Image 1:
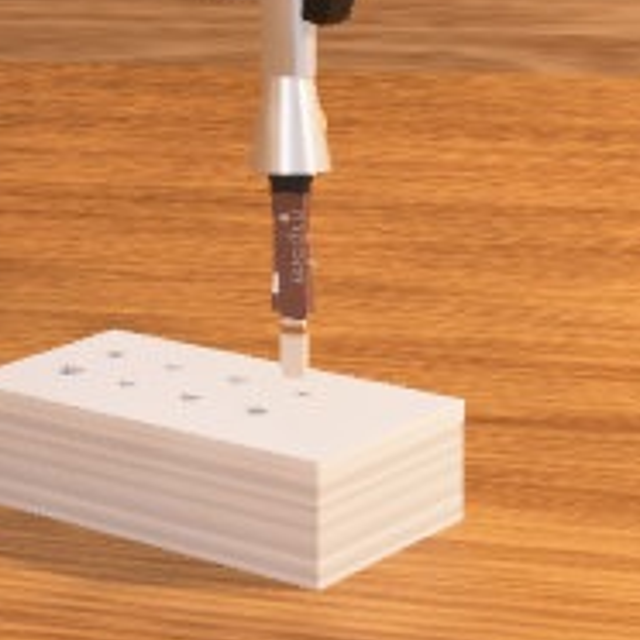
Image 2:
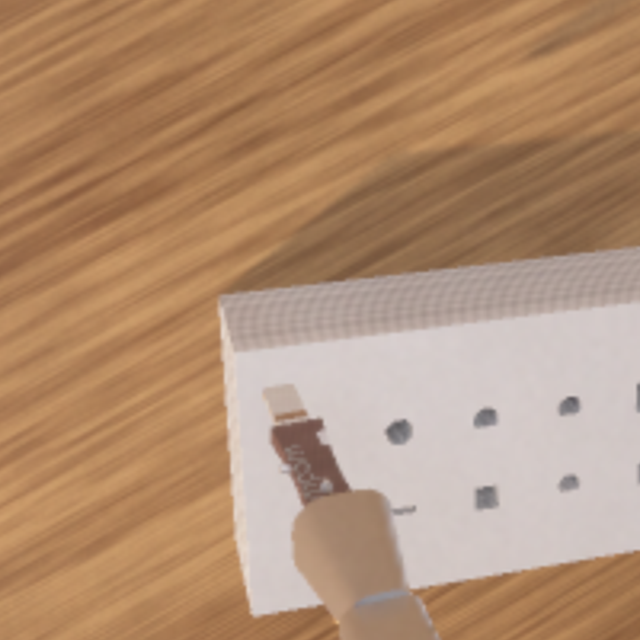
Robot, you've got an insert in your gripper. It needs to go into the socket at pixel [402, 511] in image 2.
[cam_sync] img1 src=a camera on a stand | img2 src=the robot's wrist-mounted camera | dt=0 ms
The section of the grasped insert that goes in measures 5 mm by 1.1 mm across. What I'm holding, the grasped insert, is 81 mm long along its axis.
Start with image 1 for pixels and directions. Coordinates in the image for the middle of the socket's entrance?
(299, 393)
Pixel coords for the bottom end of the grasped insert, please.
(294, 377)
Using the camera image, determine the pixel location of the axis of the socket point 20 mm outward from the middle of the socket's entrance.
(299, 294)
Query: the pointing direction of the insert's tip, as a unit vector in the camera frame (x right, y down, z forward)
[0.03, 1.00, 0.04]
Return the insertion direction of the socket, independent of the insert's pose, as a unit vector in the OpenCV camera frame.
[0.03, 0.99, 0.15]
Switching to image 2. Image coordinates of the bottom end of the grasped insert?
(277, 388)
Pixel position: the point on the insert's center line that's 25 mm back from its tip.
(318, 480)
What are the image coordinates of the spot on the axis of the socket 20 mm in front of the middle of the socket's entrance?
(429, 576)
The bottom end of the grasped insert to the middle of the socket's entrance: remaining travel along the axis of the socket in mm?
14.9 mm
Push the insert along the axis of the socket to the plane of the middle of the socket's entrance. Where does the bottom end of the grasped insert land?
(264, 348)
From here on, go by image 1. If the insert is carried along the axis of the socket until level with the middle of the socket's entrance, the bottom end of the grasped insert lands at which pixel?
(294, 457)
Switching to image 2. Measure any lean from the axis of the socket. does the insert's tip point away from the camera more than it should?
no
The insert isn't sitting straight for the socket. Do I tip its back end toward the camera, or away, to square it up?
Toward
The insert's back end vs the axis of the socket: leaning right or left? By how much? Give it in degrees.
3.1 degrees right
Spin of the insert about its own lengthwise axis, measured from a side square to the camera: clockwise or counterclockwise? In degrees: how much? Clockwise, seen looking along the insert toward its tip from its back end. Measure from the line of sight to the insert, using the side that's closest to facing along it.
Hard to tell from this view: somewhere between 23.0 degrees clockwise and 8.0 degrees counterclockwise. I'd look again from closer, or from another side.
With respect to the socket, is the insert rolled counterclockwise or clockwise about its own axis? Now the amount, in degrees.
Can't tell exactly from this view: probably between 21.0 degrees clockwise and 10.0 degrees counterclockwise. A closer look or another angle would help.
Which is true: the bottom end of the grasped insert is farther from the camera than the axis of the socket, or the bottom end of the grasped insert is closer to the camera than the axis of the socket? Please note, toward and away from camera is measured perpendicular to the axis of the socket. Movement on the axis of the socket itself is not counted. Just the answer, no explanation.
Closer
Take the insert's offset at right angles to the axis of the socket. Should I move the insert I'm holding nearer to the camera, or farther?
I should move it farther.
